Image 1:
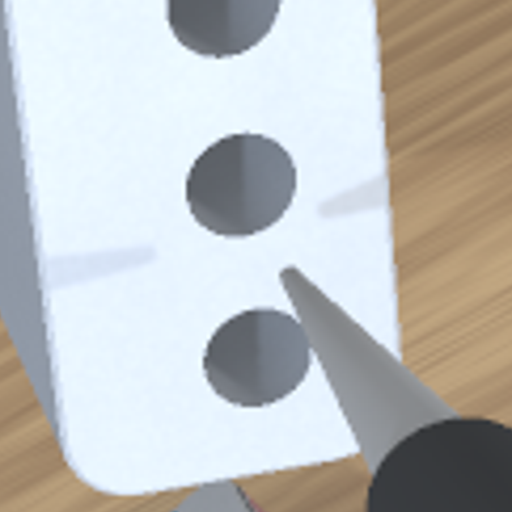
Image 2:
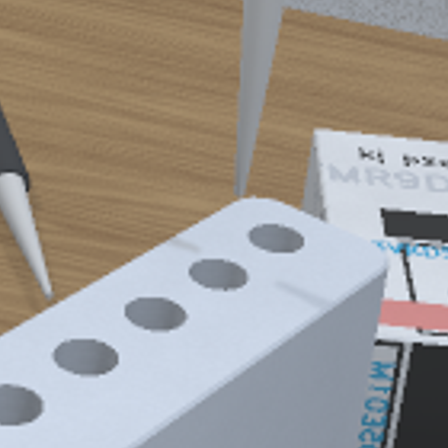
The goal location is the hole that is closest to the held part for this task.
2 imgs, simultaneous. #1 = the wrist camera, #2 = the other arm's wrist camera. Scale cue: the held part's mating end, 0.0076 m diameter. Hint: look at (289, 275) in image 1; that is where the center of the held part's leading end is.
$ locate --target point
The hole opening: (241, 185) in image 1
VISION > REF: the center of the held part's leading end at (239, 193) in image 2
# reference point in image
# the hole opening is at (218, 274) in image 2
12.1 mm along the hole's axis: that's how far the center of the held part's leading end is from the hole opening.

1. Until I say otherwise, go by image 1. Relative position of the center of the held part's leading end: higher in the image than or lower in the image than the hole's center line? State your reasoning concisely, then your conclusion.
Leading end at (289, 275), hole at (241, 185)
Gap along the axis ≈ 12.1 mm
Pushed straight in, it lands at (249, 221)
Its miss has a component of 35.9 px down in the image
Scale that way ≈ 11.83 px/mm
Offset = 35.9 / 11.83 = 3.0 mm
=> lower
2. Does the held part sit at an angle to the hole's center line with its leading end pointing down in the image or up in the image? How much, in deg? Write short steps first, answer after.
Leading end at (289, 275)
30 mm back along its center line: (386, 405)
If it were straight, that would be at (409, 439)
The difference has a component of 33.5 px up in the image
At about 13.88 px/mm, that's 33.5 / 13.88 = 2.4 mm
Its rear end leans asin(2.4 / 30) = 5° that way, so its leading end points down in the image
=> down, 5 deg
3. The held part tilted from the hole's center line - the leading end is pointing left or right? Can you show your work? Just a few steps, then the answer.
Leading end at (289, 275)
30 mm back along its center line: (386, 405)
If it were straight, that would be at (409, 439)
The difference has a component of 27.1 px left
At about 15.14 px/mm, that's 27.1 / 15.14 = 1.8 mm
Its rear end leans asin(1.8 / 30) = 3° that way, so its leading end points right
=> right
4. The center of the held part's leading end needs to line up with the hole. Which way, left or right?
left
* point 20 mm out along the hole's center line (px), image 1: (309, 276)
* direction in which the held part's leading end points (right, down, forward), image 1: [0.04, -0.33, 0.94]
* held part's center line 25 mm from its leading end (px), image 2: (258, 44)
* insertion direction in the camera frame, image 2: [-0.13, 0.93, 0.35]
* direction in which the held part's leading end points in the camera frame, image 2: [-0.11, 0.89, 0.44]
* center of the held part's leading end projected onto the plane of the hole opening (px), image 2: (228, 265)
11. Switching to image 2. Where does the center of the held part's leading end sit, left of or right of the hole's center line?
right
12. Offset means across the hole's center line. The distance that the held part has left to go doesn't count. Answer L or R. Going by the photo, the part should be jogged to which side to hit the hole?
L
